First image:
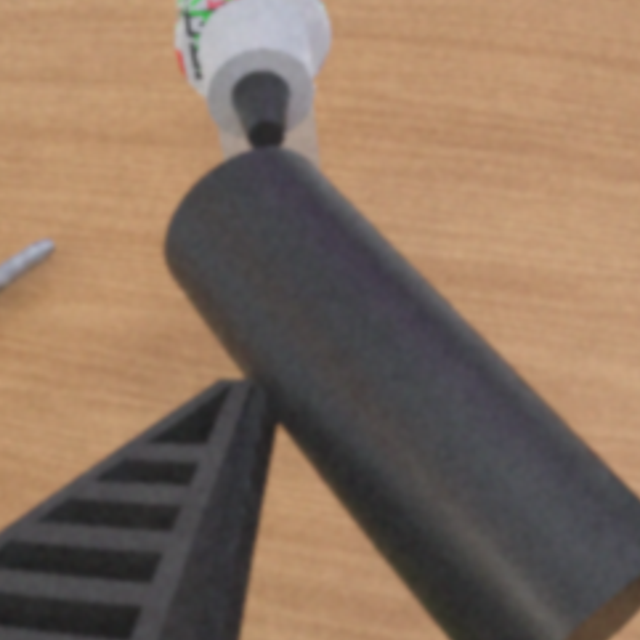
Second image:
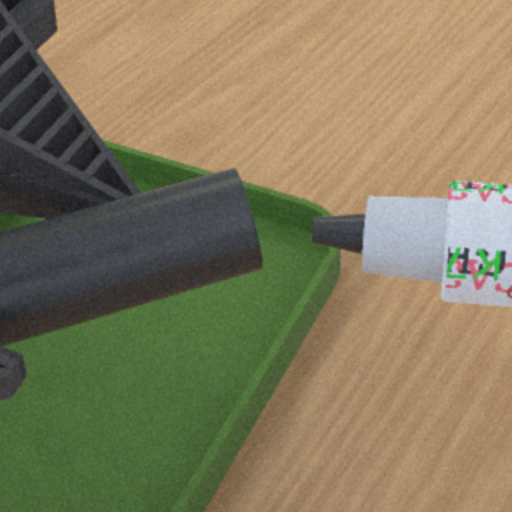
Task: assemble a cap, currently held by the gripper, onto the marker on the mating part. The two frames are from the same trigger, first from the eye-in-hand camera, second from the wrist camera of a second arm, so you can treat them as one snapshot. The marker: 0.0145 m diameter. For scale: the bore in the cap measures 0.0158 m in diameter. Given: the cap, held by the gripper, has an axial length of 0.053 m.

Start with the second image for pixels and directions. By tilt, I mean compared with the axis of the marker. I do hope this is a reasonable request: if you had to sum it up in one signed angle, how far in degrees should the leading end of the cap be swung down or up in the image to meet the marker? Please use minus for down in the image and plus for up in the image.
-20.6°
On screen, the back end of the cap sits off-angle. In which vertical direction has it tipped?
Down
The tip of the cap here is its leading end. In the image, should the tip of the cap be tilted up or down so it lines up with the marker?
down
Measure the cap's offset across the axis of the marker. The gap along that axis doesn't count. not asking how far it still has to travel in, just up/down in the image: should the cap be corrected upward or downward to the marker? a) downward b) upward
a
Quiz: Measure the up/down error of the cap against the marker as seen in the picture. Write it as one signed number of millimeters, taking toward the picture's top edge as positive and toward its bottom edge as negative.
+1.2 mm
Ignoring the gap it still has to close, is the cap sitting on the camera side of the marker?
No
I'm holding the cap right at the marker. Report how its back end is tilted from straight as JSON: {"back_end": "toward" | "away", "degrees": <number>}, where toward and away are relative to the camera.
{"back_end": "toward", "degrees": 13.7}
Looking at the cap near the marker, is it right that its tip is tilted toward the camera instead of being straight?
No
